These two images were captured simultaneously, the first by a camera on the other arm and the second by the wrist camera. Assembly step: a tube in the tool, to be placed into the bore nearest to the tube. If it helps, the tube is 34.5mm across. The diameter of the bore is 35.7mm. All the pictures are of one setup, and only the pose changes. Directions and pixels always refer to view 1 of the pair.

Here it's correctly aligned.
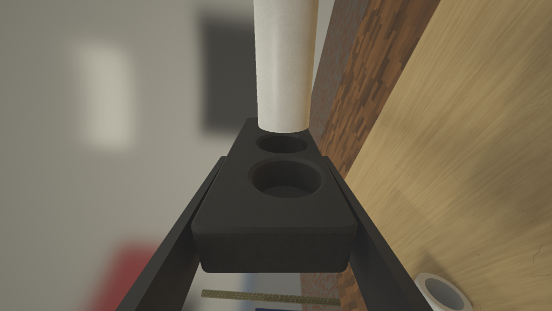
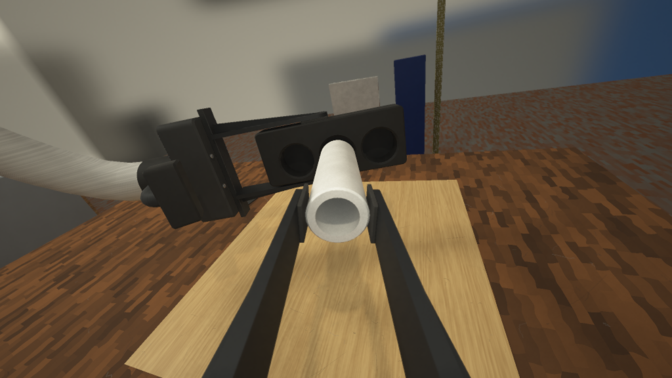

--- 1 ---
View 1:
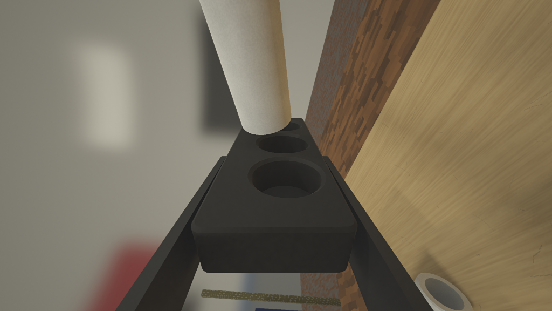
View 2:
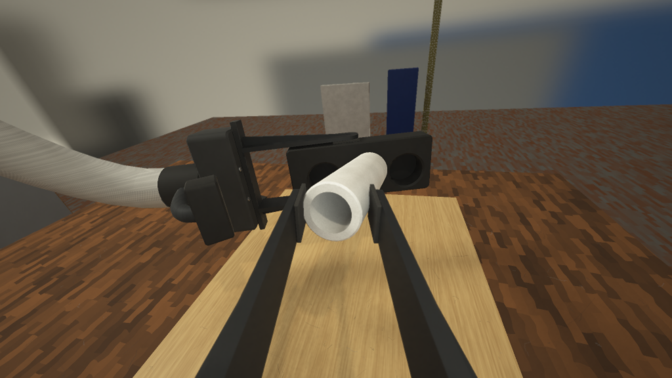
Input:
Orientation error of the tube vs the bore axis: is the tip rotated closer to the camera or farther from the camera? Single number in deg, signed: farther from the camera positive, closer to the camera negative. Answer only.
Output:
20
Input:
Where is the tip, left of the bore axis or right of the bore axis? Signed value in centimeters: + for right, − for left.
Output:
-1.17
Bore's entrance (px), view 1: (283, 141)

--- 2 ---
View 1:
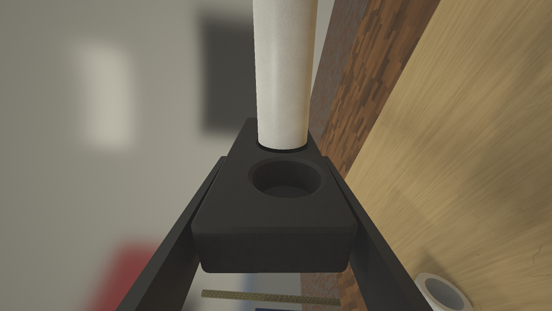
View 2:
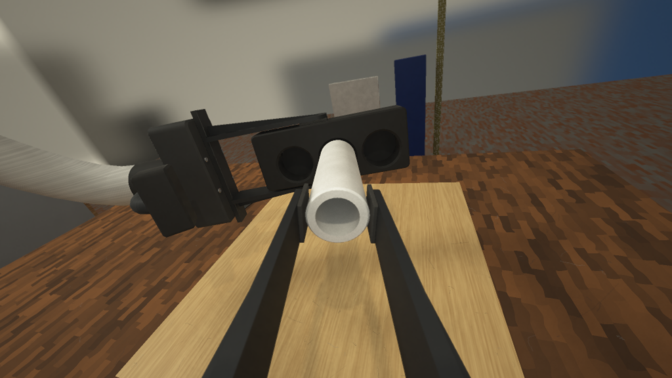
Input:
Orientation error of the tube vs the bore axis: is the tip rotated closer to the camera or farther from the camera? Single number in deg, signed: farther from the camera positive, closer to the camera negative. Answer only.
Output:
0
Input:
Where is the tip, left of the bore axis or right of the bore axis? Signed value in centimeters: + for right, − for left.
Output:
-0.04
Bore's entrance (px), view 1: (283, 141)

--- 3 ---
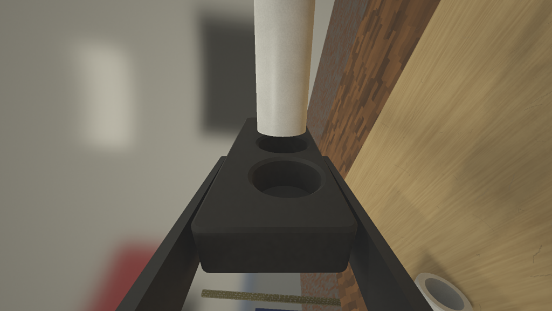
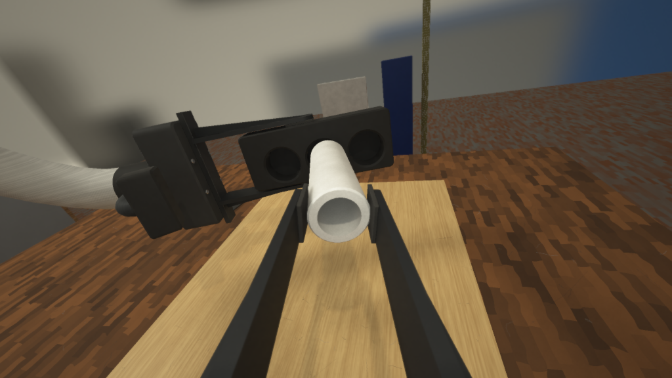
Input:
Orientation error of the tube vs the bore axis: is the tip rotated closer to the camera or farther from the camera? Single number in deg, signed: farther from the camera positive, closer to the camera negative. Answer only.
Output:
-3
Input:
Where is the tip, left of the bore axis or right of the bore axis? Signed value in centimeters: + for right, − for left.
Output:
-0.13
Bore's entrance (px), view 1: (283, 141)

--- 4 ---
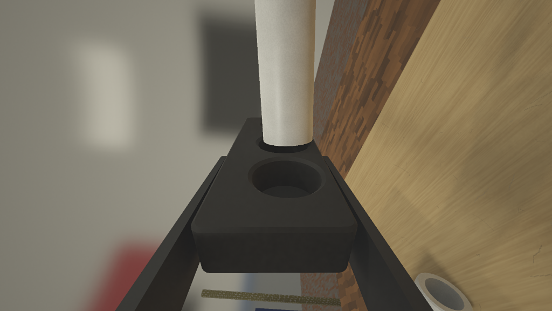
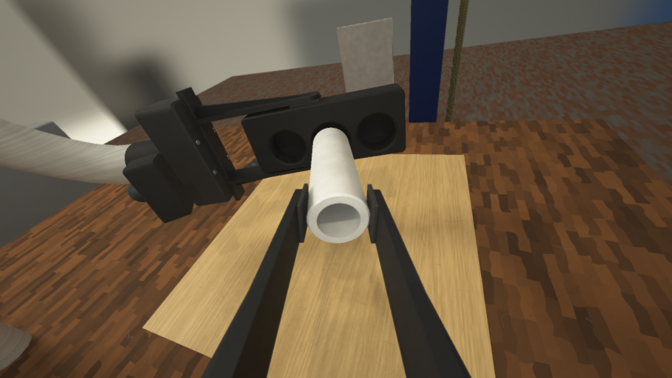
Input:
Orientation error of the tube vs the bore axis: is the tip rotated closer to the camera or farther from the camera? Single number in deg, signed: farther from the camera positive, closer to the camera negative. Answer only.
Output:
-6
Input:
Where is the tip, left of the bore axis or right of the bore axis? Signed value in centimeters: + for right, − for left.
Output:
0.32
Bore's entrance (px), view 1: (283, 141)

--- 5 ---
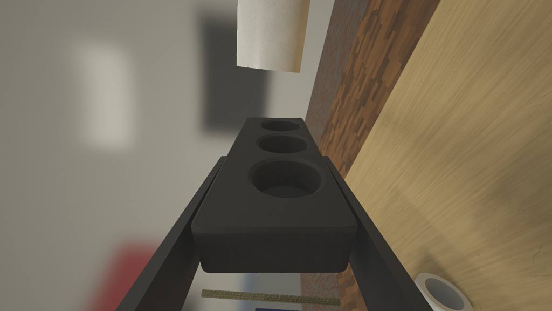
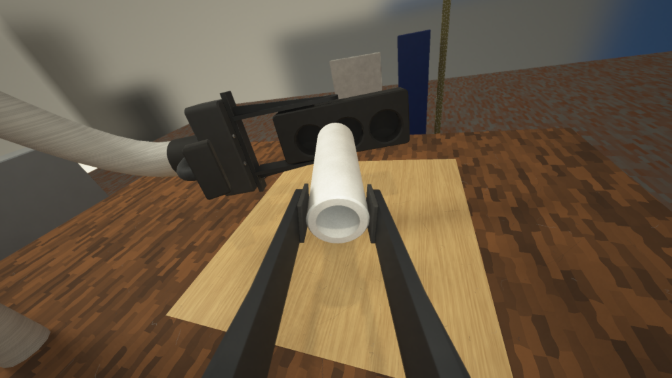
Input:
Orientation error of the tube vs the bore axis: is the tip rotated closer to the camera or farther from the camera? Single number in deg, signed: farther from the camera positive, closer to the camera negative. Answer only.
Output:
0
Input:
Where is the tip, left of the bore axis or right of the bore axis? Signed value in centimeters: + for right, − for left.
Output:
-0.91
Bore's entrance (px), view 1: (283, 141)
